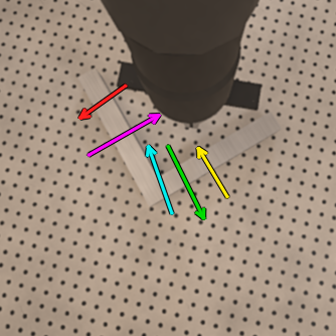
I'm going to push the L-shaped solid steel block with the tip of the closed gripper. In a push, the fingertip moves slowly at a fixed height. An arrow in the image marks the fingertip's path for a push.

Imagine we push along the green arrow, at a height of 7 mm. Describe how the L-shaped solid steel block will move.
It slides along with almost no turn.
